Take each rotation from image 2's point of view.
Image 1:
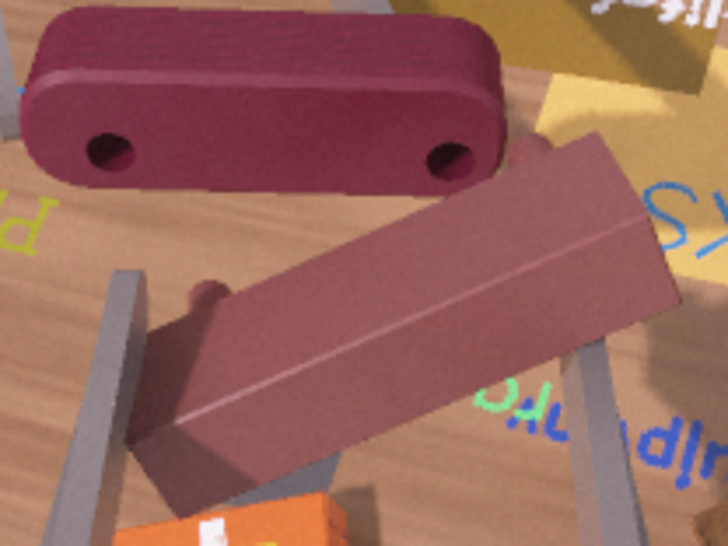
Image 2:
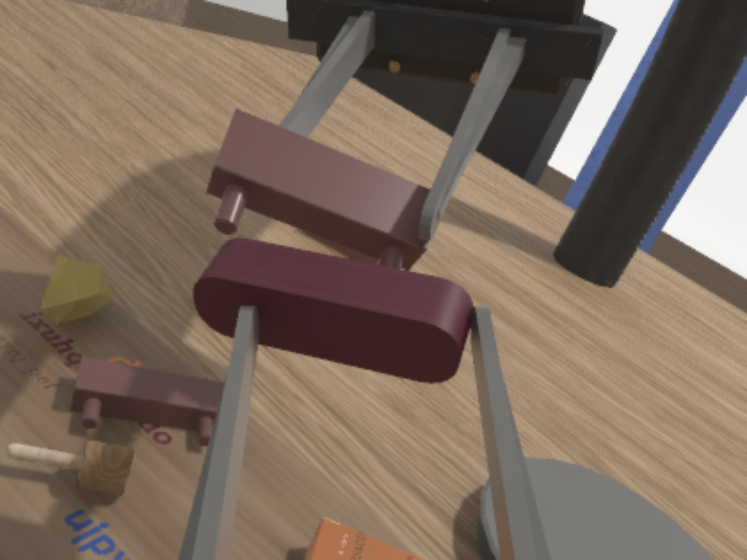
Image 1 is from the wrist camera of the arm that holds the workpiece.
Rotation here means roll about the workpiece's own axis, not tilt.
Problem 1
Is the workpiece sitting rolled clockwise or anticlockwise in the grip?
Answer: Clockwise

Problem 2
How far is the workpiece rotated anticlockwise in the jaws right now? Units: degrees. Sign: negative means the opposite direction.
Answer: -26
